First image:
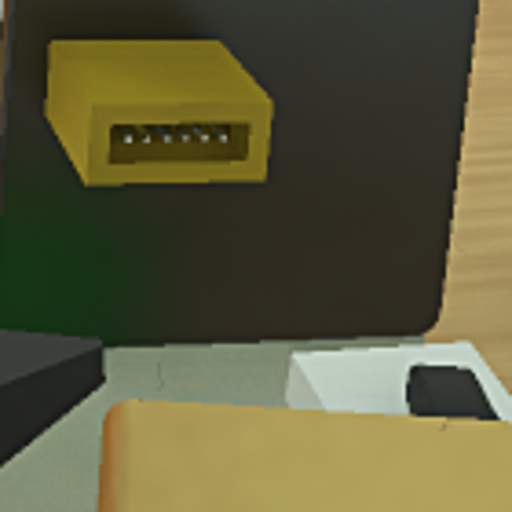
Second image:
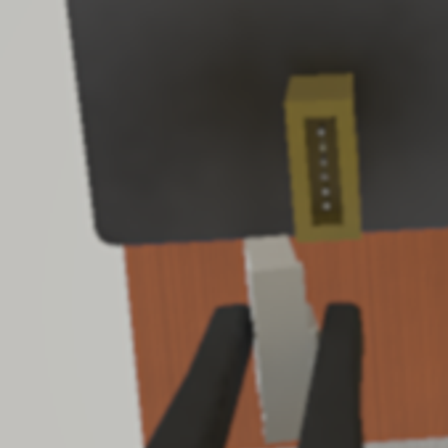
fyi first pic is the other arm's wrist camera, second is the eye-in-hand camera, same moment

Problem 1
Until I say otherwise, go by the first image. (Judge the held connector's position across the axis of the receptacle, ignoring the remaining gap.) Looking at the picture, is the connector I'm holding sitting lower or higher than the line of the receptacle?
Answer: higher

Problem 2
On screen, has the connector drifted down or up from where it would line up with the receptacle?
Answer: Up

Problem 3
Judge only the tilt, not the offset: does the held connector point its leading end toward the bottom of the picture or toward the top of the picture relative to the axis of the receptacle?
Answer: up
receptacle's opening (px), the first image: (179, 143)
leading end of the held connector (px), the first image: (376, 368)
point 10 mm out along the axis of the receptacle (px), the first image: (201, 173)
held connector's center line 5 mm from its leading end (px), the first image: (397, 399)
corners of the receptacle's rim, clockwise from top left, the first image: (110, 124), (250, 122), (247, 161), (107, 164)
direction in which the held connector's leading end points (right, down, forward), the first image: [-0.23, -0.39, 0.89]
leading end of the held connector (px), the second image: (272, 309)
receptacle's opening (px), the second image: (323, 171)
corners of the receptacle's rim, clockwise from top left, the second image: (303, 117), (336, 116), (344, 224), (311, 226)
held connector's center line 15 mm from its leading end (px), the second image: (281, 345)
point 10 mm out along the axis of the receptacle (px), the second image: (322, 186)
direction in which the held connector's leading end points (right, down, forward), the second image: [-0.23, -0.26, 0.94]
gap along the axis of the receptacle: 69.9 mm
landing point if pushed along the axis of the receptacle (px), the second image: (293, 175)
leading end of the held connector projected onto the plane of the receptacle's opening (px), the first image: (180, 106)

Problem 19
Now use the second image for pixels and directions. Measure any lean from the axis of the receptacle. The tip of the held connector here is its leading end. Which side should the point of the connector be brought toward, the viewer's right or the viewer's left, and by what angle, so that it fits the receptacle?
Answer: The viewer's right, 7°

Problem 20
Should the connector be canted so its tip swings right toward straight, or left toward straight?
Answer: Right
